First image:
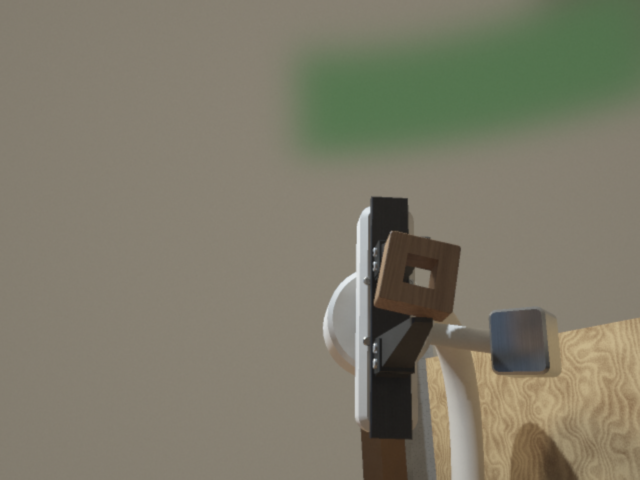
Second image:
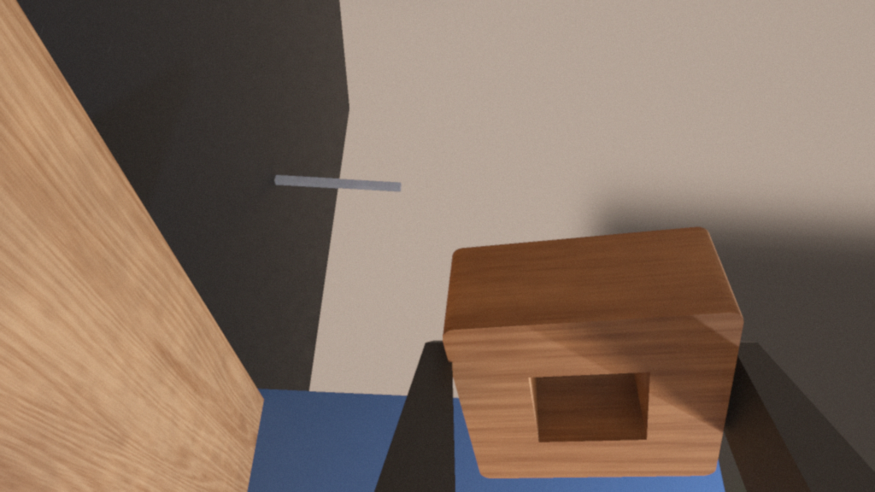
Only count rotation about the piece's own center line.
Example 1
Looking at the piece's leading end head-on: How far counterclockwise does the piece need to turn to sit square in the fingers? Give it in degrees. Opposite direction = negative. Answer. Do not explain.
+11

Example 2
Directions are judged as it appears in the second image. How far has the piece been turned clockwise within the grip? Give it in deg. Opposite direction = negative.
-11

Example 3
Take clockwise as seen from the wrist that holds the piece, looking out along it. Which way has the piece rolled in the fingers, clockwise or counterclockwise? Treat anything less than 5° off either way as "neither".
counterclockwise

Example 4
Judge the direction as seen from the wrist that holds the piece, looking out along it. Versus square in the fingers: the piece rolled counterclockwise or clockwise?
counterclockwise
